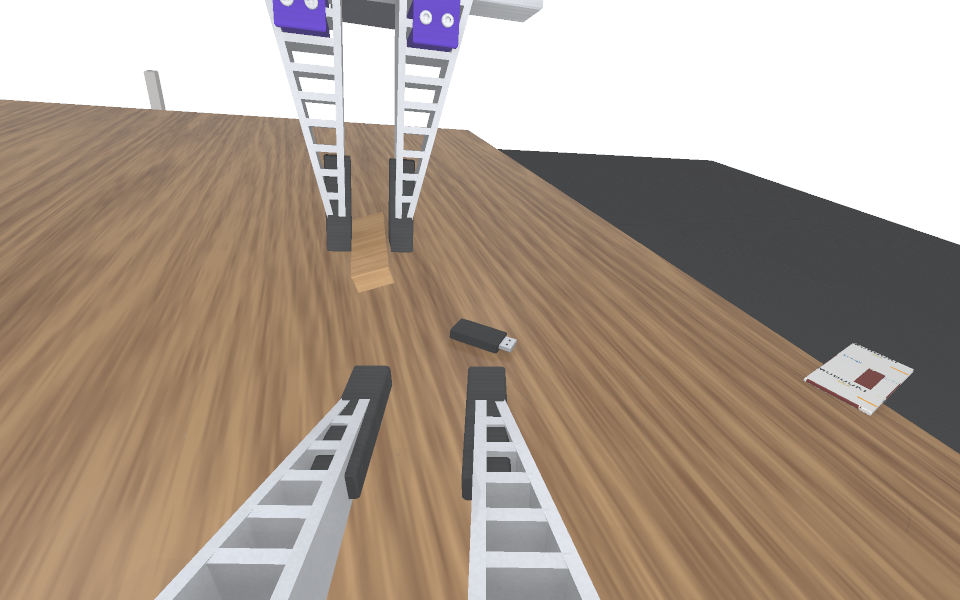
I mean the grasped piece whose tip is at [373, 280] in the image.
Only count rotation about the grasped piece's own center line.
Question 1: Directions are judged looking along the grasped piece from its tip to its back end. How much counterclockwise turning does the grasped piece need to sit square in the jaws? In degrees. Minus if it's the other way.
-19

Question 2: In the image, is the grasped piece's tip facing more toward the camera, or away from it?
Toward

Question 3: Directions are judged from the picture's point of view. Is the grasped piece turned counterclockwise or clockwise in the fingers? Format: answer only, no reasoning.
Counterclockwise

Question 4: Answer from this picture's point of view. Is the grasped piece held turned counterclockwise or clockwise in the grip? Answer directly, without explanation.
Counterclockwise
